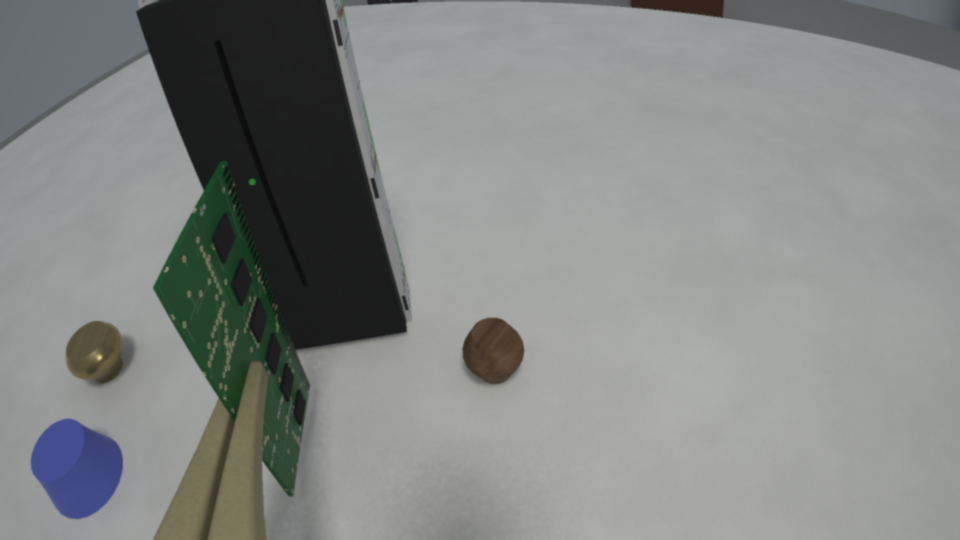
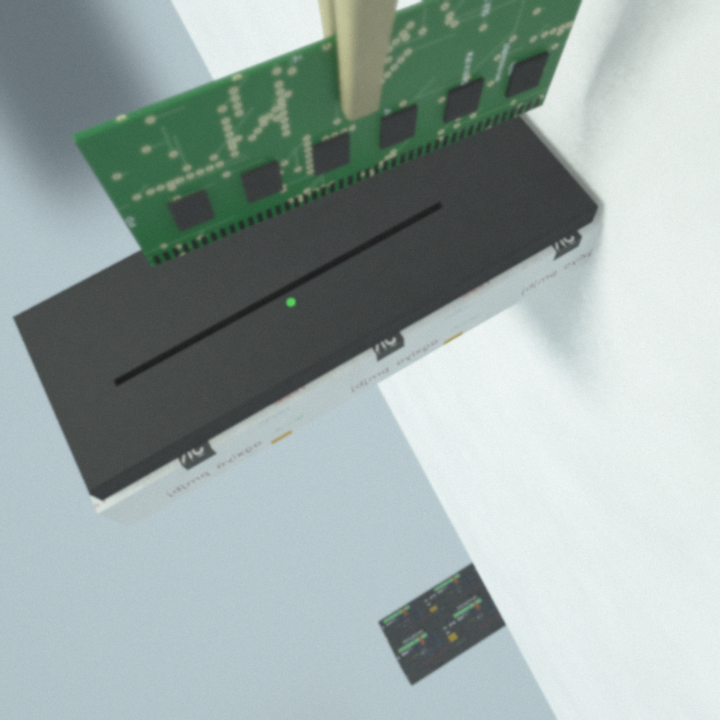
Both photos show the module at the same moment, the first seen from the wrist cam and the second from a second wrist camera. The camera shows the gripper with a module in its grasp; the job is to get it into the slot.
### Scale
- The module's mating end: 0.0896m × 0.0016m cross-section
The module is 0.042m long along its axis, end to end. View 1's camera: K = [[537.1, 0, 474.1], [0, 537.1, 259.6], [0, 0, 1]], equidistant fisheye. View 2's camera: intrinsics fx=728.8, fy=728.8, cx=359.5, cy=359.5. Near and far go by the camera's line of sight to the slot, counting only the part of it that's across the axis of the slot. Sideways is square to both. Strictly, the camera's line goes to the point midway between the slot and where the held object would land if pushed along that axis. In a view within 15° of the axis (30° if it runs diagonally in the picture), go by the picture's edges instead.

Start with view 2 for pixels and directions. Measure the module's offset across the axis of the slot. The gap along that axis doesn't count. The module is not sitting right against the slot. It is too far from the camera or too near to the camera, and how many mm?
Too far from the camera, by 6 mm.
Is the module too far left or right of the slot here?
right
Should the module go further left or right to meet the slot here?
left
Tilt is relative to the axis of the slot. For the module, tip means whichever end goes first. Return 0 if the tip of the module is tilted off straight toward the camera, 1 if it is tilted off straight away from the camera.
1
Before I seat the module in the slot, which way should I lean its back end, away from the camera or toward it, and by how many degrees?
Away from the camera, by 5 degrees.
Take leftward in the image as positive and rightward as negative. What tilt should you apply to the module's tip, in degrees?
-3°
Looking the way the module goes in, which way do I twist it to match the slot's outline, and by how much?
Counterclockwise, 5°
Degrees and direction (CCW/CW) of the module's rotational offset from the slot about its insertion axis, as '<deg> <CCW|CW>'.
5 CW
